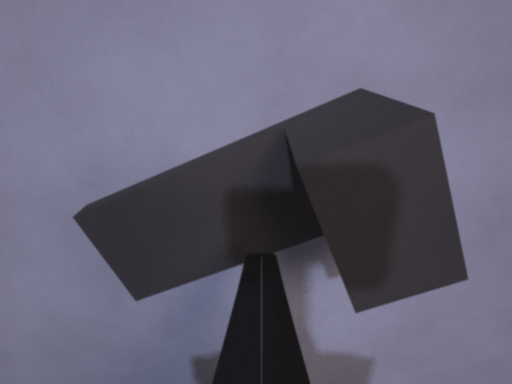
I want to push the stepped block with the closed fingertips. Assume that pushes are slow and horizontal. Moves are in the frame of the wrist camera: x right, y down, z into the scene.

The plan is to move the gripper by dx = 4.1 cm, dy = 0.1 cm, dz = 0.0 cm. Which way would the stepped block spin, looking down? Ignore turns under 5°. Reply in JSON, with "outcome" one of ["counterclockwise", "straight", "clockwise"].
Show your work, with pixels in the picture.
The push goes from (261, 255) to (381, 259).
In the picture, it goes mostly right.
The center of mass is at (288, 200). Projected to the push's height, it's at (293, 225).
The push's line passes below the center of mass.
Pushing right, below the center of mass, turns it counterclockwise.
Answer: {"outcome": "counterclockwise"}
